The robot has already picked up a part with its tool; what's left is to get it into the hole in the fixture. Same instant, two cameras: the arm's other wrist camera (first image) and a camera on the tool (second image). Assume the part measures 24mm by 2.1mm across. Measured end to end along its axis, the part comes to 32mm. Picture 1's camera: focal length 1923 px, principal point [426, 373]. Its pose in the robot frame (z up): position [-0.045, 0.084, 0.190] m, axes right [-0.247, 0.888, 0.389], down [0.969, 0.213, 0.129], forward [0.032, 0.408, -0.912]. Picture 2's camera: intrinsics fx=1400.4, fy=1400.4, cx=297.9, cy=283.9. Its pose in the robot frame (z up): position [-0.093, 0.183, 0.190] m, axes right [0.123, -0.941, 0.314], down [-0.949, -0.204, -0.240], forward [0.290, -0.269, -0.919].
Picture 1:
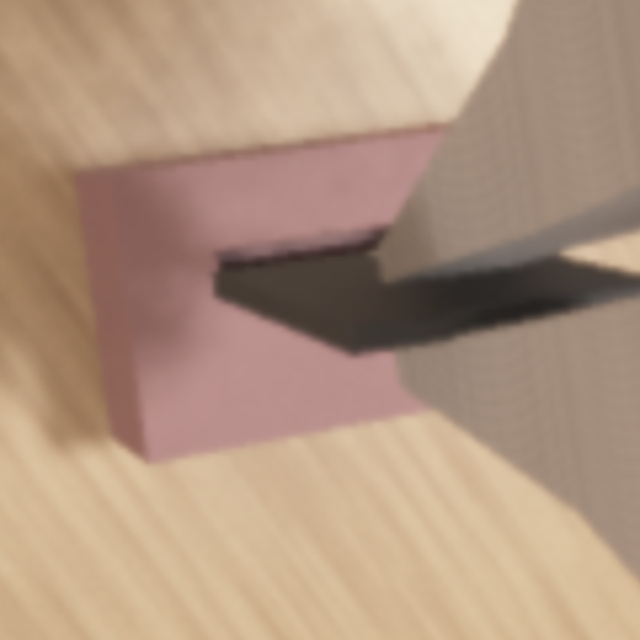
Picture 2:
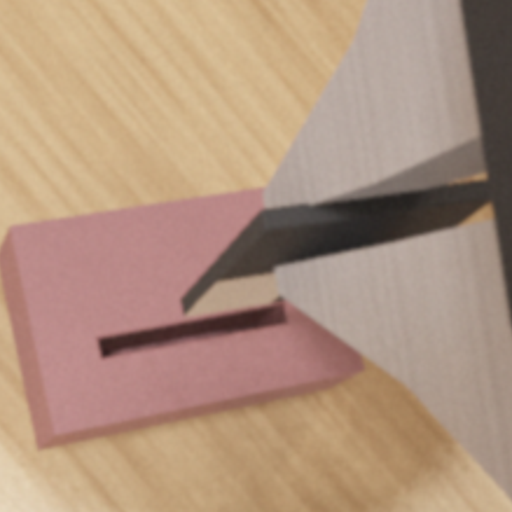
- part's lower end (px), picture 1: [350, 266]
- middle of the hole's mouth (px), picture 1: [345, 245]
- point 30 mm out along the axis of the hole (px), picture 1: [479, 272]
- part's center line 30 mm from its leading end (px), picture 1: [504, 313]
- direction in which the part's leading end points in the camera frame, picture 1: [-0.39, -0.16, 0.91]
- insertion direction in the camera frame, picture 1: [-0.39, -0.13, 0.91]
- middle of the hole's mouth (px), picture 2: [195, 330]
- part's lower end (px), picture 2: [281, 292]
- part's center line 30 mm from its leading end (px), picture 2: [375, 209]
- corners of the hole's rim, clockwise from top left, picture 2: [97, 337], [283, 303], [288, 322], [102, 358]
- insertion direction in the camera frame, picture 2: [-0.31, 0.24, 0.92]
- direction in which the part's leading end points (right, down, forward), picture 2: [-0.31, 0.27, 0.91]
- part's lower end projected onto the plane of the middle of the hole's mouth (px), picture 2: [239, 324]
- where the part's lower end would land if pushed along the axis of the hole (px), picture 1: [284, 251]
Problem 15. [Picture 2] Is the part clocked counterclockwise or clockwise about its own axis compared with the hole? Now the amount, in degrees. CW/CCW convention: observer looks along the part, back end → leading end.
clockwise, 1 degree
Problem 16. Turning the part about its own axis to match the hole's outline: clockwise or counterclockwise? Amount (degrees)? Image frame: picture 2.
counterclockwise, 1 degree
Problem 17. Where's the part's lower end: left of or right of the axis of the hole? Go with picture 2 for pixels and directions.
right
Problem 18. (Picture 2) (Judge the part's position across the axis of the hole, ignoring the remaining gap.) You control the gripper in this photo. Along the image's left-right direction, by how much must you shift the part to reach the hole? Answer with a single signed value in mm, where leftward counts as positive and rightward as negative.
+5.8 mm
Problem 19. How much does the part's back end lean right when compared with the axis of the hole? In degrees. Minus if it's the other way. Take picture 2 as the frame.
0
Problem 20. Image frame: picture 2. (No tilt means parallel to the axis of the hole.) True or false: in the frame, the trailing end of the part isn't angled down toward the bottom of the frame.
True
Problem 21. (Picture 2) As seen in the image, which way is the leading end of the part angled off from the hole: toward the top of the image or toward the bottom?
bottom
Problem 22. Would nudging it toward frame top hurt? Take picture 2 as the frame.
Yes
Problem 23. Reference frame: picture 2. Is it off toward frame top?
Yes
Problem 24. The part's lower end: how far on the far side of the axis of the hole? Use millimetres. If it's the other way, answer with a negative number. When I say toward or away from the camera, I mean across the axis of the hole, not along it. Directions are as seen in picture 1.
-5.7
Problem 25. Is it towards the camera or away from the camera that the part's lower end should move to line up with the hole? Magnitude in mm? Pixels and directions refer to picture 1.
away, 5.7 mm
